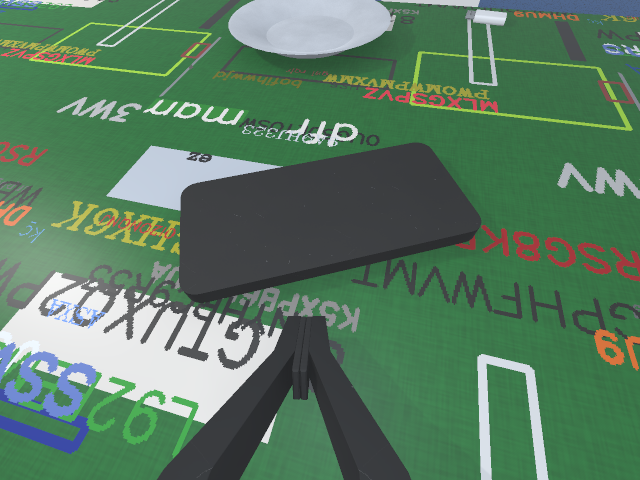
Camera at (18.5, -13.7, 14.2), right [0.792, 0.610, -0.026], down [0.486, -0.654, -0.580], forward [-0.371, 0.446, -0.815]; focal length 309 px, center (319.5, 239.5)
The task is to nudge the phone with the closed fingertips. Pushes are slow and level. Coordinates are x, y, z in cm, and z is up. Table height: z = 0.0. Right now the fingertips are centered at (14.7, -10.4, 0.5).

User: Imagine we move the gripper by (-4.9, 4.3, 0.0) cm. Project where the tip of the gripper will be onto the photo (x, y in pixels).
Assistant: (287, 219)

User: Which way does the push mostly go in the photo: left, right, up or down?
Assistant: up

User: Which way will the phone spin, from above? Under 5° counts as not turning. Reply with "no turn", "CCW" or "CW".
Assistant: CW

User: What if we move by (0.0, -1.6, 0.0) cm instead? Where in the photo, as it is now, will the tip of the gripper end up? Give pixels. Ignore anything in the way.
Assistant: (283, 357)

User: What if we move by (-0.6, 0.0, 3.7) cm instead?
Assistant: (287, 282)

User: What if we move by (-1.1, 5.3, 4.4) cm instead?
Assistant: (359, 179)
